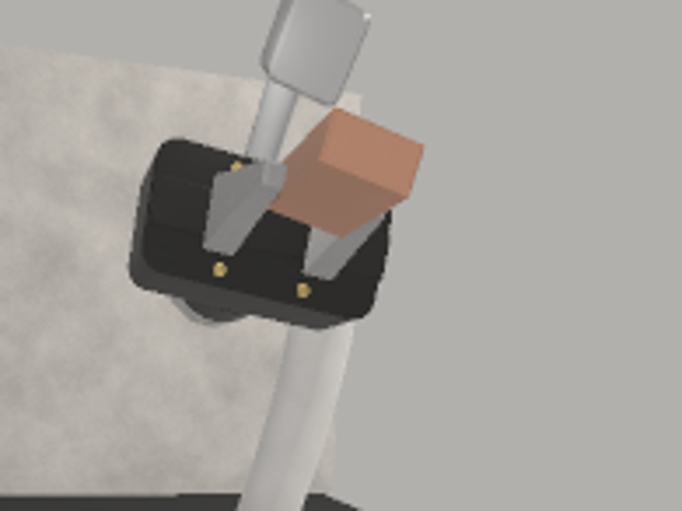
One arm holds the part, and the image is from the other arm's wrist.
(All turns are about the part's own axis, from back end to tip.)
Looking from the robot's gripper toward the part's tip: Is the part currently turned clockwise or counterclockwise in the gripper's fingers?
Counterclockwise
